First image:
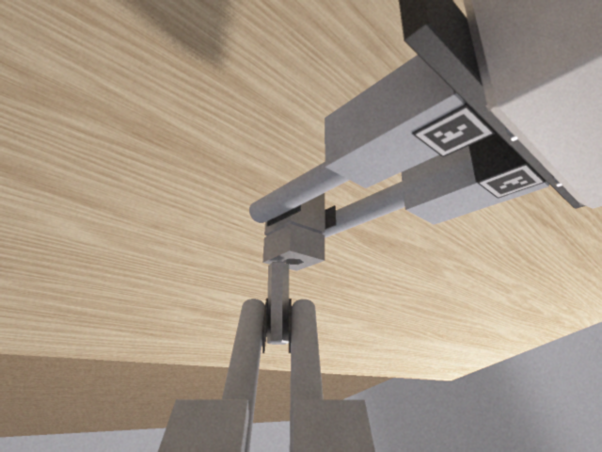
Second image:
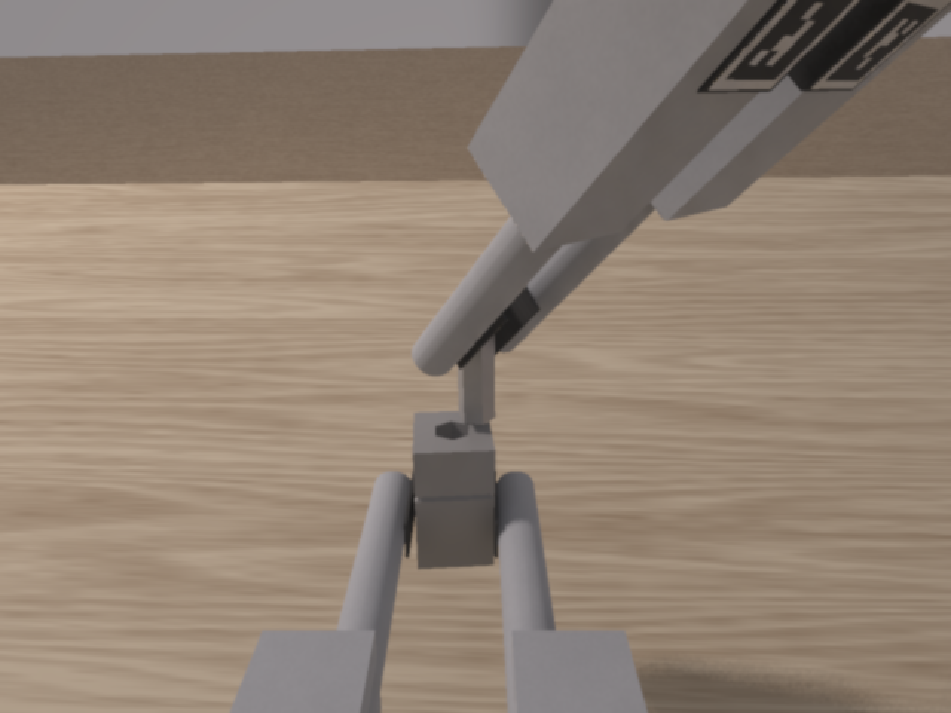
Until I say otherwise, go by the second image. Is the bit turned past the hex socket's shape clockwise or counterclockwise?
counterclockwise

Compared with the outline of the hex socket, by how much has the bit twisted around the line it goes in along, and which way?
Anticlockwise, 14°.

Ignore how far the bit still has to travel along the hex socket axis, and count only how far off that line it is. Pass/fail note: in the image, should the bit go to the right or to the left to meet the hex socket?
To the left

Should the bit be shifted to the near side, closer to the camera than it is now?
Yes
